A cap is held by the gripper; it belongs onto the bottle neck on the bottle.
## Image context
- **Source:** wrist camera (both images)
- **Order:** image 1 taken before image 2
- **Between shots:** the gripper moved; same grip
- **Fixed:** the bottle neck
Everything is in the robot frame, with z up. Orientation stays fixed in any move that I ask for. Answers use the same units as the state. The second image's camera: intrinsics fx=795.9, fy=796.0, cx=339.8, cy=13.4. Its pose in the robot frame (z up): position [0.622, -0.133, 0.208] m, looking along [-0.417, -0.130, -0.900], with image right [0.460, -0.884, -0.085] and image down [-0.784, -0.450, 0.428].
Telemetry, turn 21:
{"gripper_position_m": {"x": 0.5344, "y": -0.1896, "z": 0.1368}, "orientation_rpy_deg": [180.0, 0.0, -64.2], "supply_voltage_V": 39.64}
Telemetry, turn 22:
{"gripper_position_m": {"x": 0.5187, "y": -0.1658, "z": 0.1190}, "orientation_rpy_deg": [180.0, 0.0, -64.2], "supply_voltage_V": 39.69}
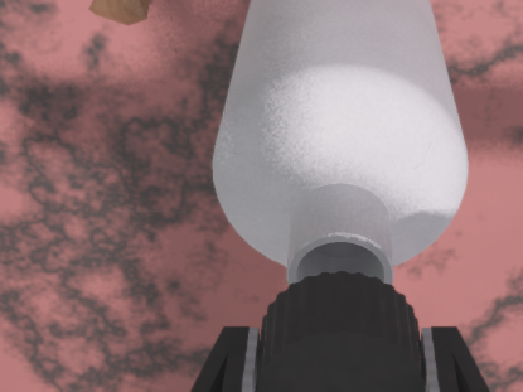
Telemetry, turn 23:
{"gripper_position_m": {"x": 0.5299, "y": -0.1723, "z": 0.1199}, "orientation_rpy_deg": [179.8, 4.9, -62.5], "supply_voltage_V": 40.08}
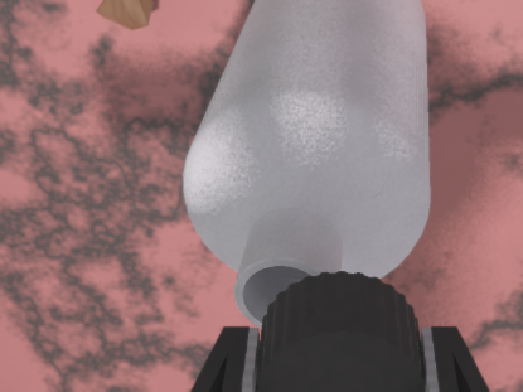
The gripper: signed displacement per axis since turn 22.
{"x": 0.0112, "y": -0.0065, "z": 0.0009}
